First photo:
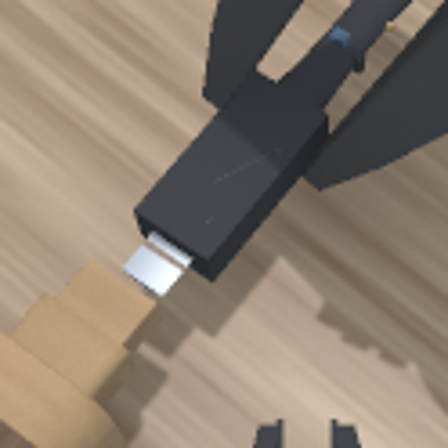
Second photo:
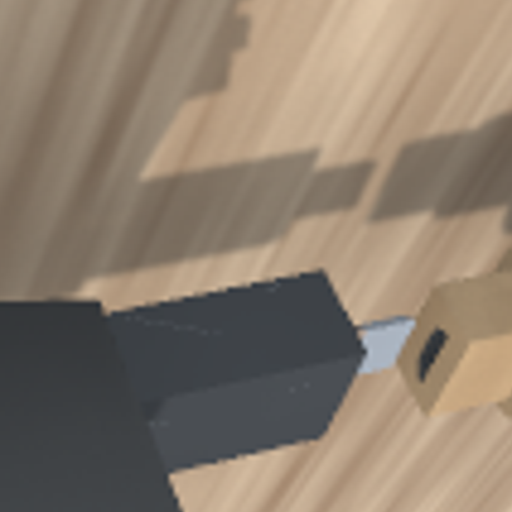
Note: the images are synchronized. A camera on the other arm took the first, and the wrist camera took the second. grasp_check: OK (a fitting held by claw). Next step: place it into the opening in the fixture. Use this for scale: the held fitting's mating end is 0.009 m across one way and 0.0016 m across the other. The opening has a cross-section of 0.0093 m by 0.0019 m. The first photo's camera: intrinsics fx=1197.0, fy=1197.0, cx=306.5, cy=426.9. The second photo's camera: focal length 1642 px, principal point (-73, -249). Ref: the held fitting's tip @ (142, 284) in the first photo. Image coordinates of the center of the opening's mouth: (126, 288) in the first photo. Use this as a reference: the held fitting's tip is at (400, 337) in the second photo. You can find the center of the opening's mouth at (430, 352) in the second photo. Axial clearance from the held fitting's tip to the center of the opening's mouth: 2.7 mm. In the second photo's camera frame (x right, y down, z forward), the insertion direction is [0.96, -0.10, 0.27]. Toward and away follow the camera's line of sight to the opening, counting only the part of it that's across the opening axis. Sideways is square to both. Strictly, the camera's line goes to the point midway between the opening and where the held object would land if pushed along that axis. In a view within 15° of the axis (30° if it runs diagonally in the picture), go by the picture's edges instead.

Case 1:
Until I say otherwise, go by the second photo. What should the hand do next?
Move the fitting 1.9 mm toward the bottom of the picture. Then slide it straight in.
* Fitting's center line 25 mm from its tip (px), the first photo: (231, 178)
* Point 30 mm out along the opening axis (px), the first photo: (234, 161)
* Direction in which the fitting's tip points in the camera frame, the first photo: [-0.59, 0.77, -0.24]
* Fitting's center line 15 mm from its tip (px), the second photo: (265, 367)
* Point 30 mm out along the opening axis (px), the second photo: (155, 413)
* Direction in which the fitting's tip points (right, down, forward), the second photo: [0.96, -0.10, 0.27]
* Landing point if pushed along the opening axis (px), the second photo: (424, 332)
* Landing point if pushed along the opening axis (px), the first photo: (132, 296)
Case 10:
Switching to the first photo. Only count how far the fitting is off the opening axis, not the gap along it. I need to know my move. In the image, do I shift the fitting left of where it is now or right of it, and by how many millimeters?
Left of it, 1.5 mm
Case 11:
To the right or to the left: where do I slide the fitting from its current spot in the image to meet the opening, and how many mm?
To the left, 1.5 mm
